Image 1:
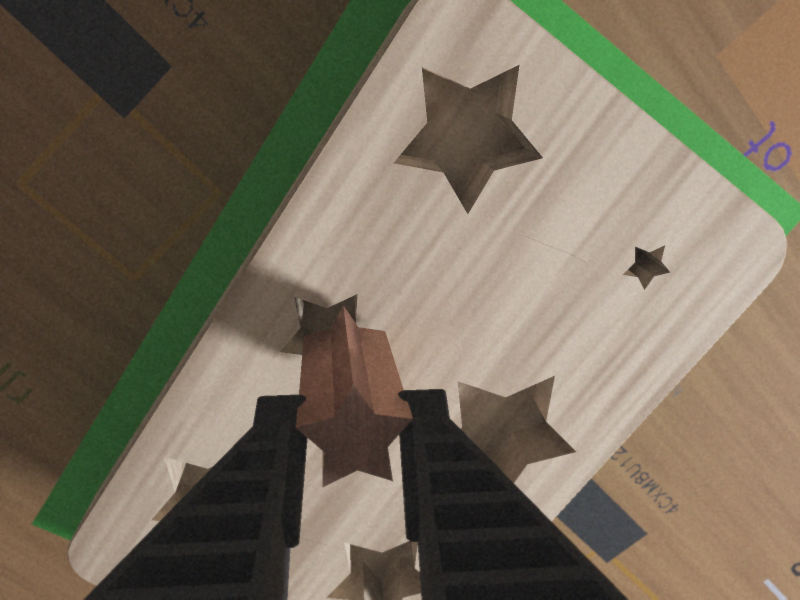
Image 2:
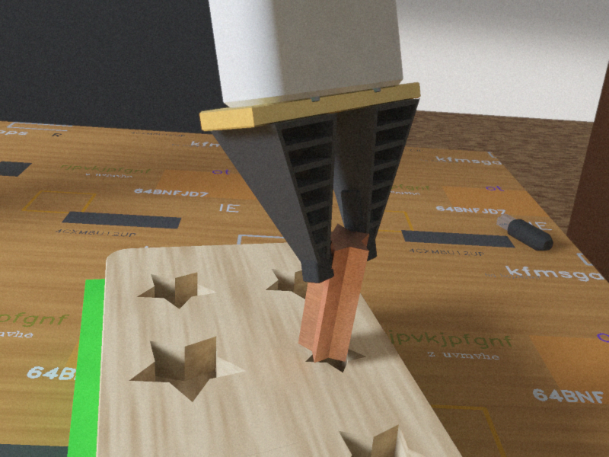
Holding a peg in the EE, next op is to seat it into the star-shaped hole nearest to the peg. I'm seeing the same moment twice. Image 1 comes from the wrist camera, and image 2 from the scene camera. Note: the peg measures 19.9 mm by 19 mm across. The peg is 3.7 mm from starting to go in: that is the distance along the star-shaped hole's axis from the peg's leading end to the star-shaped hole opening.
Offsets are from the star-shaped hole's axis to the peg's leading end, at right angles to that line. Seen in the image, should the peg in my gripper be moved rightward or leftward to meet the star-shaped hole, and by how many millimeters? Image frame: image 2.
Rightward, 4 mm
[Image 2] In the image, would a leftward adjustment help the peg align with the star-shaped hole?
No
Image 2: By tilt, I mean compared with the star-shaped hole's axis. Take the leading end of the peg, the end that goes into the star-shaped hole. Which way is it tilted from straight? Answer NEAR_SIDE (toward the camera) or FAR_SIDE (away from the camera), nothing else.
FAR_SIDE
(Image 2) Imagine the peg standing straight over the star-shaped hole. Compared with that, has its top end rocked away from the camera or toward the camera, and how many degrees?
Toward the camera, 6 degrees.
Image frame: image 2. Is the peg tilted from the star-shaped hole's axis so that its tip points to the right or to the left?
left
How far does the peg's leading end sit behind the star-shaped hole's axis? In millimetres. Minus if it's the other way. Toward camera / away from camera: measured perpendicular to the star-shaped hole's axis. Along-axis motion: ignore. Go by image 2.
-2
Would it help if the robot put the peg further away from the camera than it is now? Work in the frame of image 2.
Yes
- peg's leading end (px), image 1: (345, 345)
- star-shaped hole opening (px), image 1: (328, 334)
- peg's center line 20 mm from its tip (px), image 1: (348, 376)
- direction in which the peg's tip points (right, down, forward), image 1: [-0.12, -0.26, 0.96]
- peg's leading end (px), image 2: (324, 347)
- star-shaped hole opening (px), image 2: (333, 353)
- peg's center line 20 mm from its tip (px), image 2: (332, 306)
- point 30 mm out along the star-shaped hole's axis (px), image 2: (340, 286)
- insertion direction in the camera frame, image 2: [-0.07, 0.92, 0.40]
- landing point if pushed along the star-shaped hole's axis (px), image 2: (323, 355)
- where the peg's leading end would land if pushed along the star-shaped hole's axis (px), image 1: (345, 339)
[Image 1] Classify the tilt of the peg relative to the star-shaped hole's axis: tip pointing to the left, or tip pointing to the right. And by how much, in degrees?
2 deg left
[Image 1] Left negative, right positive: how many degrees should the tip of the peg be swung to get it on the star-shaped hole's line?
2°
